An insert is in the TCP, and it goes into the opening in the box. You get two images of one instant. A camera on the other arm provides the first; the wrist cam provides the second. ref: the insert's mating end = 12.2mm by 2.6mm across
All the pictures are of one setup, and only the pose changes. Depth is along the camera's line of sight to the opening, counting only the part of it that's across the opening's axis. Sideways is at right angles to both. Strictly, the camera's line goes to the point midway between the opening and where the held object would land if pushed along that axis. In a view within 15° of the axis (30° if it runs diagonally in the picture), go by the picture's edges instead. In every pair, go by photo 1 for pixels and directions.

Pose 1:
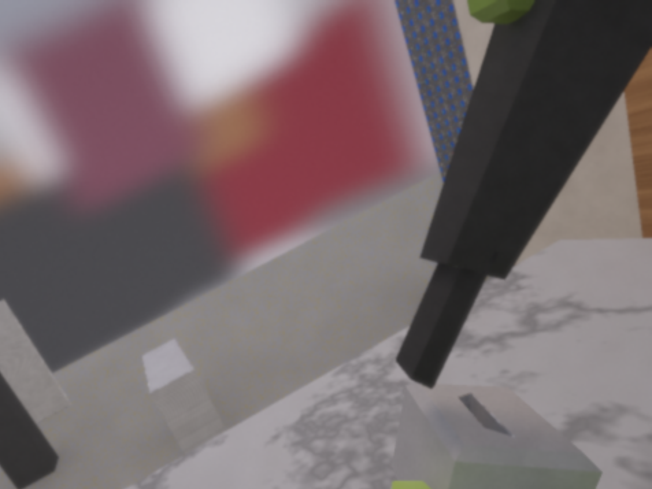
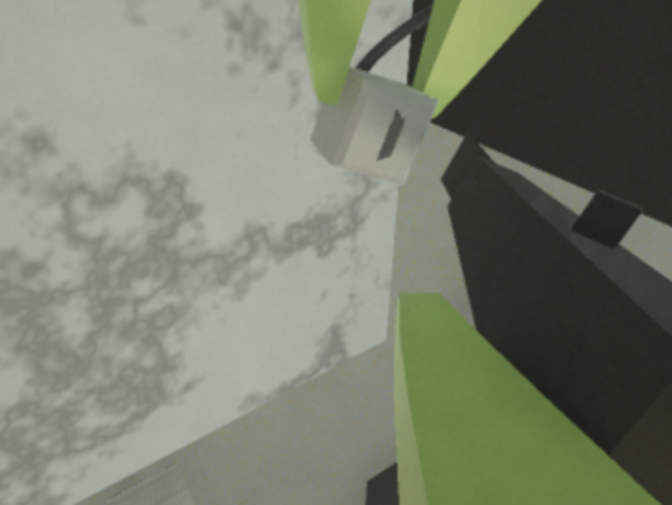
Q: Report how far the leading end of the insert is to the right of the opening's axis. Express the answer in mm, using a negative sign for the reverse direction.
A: -10.3
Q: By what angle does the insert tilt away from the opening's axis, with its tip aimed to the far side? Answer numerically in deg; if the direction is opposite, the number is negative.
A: -12

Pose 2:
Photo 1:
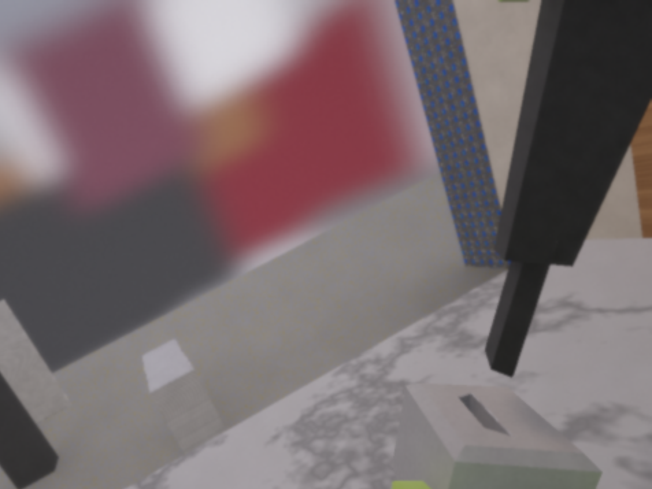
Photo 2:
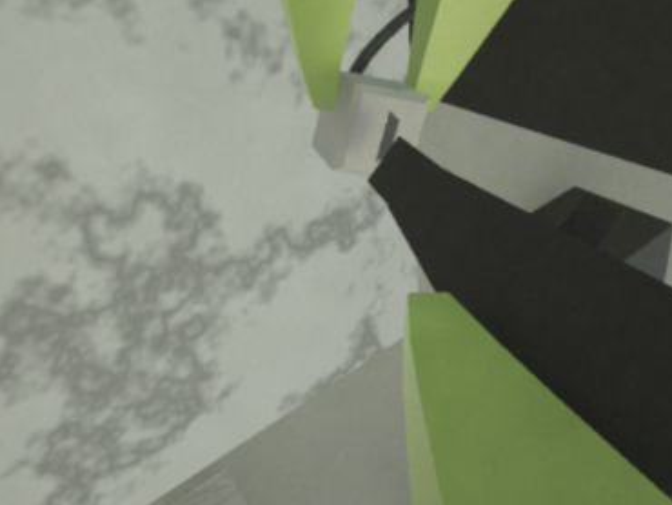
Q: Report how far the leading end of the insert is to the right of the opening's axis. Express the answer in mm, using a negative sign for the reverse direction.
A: 0.4
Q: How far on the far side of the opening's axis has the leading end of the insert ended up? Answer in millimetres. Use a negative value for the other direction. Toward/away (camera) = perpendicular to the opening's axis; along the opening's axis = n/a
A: 4.3

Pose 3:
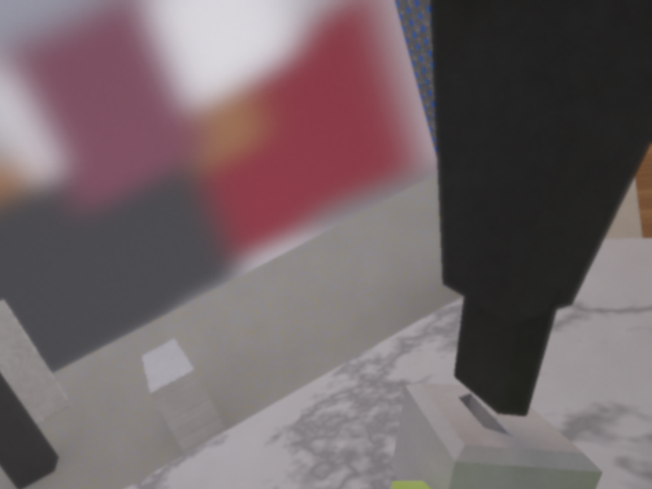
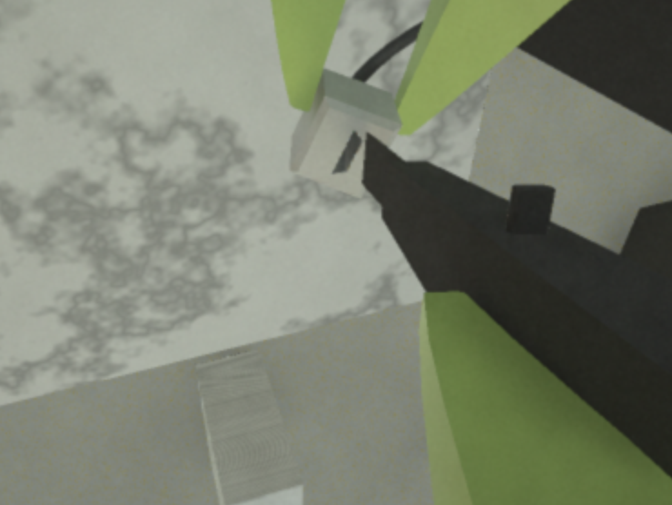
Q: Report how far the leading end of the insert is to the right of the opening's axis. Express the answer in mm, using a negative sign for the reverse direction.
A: -0.4
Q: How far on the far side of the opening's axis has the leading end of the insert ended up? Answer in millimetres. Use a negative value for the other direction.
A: -4.7
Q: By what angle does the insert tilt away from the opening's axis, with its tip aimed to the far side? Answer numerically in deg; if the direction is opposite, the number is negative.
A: 17
